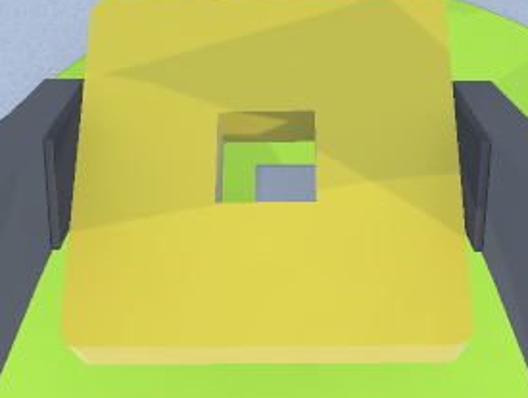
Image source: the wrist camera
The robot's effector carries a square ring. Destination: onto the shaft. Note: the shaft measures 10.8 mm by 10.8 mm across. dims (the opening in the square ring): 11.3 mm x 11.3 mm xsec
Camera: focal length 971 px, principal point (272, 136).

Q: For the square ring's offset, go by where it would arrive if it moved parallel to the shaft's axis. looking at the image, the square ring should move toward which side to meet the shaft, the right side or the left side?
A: the right side

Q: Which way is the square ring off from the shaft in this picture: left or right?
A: left

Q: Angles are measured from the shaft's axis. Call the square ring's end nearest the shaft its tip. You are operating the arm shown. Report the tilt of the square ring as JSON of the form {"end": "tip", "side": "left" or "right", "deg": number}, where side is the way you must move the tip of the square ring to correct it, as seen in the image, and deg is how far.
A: {"end": "tip", "side": "left", "deg": 3}

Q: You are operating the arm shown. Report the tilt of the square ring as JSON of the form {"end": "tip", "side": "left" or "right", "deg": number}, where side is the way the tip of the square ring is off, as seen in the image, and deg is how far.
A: {"end": "tip", "side": "right", "deg": 3}

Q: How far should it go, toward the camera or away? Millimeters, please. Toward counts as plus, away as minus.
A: +1.1 mm
